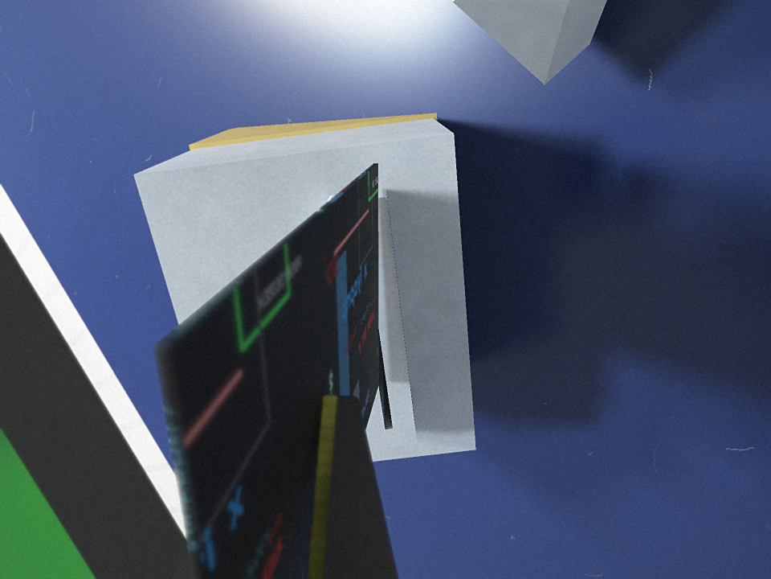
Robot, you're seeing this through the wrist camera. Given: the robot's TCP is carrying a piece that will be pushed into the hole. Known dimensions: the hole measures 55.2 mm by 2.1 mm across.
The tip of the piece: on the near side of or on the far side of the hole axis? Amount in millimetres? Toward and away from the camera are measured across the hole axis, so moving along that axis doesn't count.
14 mm to the near side

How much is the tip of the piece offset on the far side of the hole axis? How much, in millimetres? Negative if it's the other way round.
-14

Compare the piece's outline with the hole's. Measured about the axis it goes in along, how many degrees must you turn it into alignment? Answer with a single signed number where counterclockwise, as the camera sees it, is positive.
+7 degrees

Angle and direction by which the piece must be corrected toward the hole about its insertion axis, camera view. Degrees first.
7° counterclockwise

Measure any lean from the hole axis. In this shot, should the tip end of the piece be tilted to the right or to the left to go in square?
It should be tilted to the left.

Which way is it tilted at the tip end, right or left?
right

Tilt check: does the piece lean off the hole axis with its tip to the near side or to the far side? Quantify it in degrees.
1° to the far side

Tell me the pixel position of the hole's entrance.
(375, 336)

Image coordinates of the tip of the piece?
(376, 282)

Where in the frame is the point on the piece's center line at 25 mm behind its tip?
(356, 328)

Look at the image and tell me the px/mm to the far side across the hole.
3.7

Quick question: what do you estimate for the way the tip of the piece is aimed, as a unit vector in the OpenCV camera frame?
[0.14, -0.35, 0.92]

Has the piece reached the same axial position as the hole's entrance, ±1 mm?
Yes

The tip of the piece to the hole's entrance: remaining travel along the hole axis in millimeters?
1 mm

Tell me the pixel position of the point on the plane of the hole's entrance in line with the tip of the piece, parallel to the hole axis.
(376, 281)
